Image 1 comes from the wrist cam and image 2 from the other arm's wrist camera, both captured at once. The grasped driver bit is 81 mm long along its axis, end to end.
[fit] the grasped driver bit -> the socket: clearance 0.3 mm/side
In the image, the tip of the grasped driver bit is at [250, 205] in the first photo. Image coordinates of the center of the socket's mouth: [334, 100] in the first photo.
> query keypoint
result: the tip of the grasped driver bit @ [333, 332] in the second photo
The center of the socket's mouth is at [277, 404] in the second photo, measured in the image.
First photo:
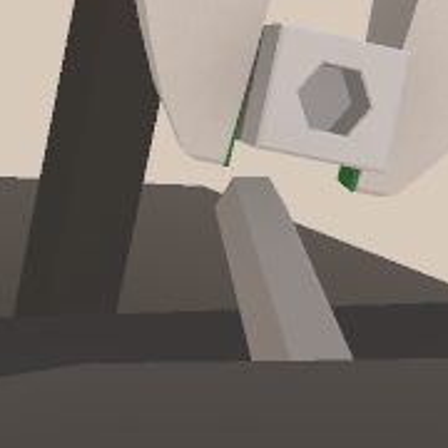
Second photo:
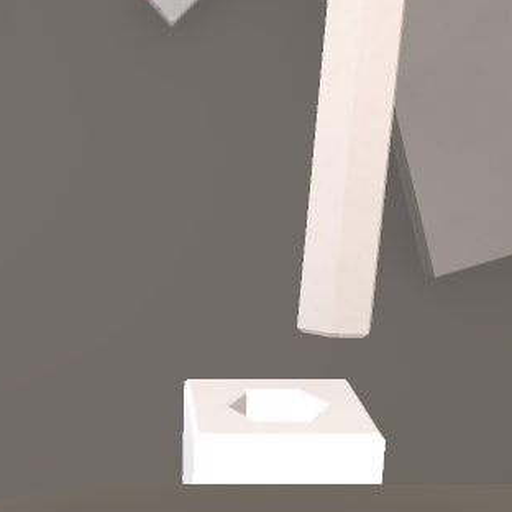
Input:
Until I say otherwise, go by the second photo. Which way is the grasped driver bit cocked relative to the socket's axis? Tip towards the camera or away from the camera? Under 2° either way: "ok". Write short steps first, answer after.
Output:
If it were straight, the grasped driver bit would be seen about 74° from end-on
It's seen about 82° from end-on
Its rear end leans 82 - 74 = 8° away from the camera, so its tip points towards the camera
=> towards
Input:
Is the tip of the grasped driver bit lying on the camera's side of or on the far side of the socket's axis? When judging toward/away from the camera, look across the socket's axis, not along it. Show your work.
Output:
The second photo: tip at [333, 332], socket at [277, 404]
The first photo: tip at [250, 205], socket at [334, 100]
Let g be the gap along the axis, d the offset away from the second photo's camera, and s the offset to the right in the second photo
s ≈ 4.6 mm
In the second photo it looks 7.1 mm out along the axis: 0.94 g + 0.35 d - 0.01 s = 7.1
In the first photo it looks 12.8 mm across the axis (down is positive): 0.98 d - 0.2 s = 12.8
Solving: g = 2.4 mm, d = 14.0 mm
=> far side
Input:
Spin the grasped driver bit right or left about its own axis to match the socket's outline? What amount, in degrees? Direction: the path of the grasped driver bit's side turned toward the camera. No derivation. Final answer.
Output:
left, 13°
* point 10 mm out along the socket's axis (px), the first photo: [357, 104]
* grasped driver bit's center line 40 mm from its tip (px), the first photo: [289, 321]
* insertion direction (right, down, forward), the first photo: [-0.12, -0.11, 0.99]
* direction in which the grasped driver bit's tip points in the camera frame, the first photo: [-0.03, -0.23, 0.97]
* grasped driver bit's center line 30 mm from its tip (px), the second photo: [366, 5]
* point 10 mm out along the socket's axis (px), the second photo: [282, 288]
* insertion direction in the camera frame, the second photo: [0.00, 0.95, 0.31]
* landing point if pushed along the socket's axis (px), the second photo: [332, 356]
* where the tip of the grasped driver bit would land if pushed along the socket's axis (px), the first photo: [246, 203]
